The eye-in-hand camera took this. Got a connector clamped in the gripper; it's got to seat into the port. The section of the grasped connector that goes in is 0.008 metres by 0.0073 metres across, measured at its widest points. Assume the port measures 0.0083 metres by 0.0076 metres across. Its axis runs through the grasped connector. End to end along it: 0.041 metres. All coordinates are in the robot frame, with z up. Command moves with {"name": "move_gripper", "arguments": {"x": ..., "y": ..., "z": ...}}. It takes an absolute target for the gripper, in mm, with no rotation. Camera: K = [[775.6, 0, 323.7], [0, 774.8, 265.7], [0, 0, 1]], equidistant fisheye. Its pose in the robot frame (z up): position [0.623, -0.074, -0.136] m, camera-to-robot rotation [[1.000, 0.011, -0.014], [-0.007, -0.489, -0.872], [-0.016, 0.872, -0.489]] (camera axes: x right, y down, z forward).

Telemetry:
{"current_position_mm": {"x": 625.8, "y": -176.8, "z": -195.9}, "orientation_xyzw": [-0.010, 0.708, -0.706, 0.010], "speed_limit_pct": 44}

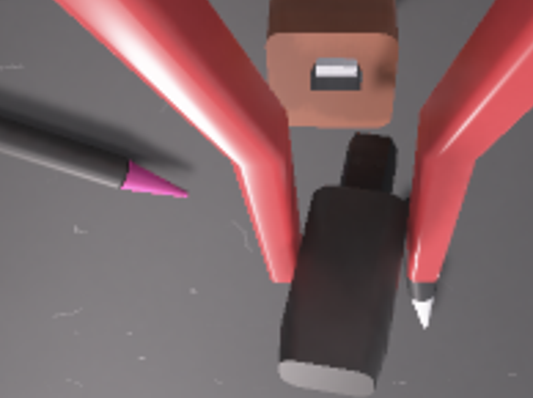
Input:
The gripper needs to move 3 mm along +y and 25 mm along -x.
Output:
{"name": "move_gripper", "arguments": {"x": 600.8, "y": -173.8, "z": -195.9}}
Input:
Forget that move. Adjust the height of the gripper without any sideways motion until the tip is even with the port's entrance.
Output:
{"name": "move_gripper", "arguments": {"x": 625.8, "y": -176.8, "z": -203.4}}
